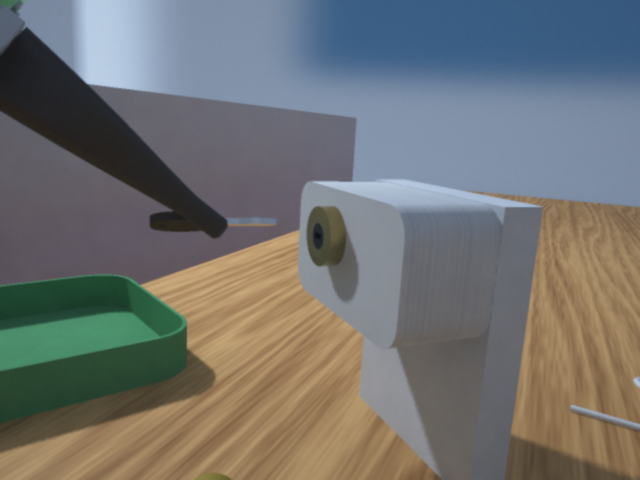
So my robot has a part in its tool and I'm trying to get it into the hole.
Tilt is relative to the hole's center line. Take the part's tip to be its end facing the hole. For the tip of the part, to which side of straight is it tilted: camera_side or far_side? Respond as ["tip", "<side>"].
["tip", "camera_side"]
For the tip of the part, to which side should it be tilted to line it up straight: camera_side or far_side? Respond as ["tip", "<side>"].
["tip", "far_side"]
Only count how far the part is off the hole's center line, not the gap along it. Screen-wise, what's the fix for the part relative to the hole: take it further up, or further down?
Take it further down on the screen.
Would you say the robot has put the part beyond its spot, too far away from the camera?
No
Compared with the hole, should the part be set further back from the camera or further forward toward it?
Further back
